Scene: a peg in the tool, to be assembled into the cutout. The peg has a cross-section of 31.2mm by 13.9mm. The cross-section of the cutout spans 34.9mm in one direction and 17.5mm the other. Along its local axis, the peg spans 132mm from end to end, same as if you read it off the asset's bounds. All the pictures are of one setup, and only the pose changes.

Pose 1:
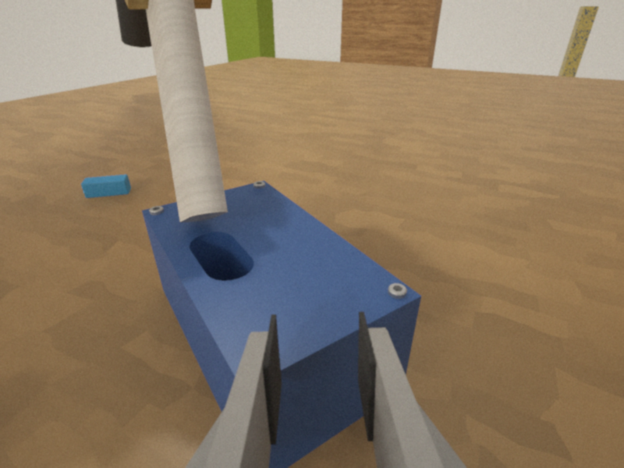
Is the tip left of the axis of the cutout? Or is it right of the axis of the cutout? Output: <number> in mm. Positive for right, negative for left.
-4
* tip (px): (202, 217)

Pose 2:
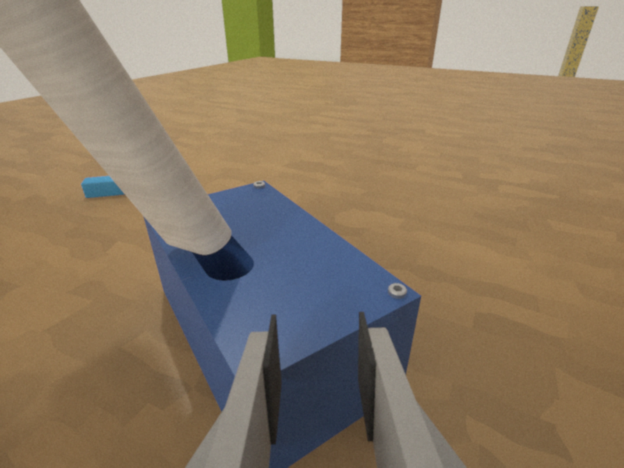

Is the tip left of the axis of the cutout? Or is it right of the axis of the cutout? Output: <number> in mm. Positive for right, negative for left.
-7
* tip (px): (197, 235)
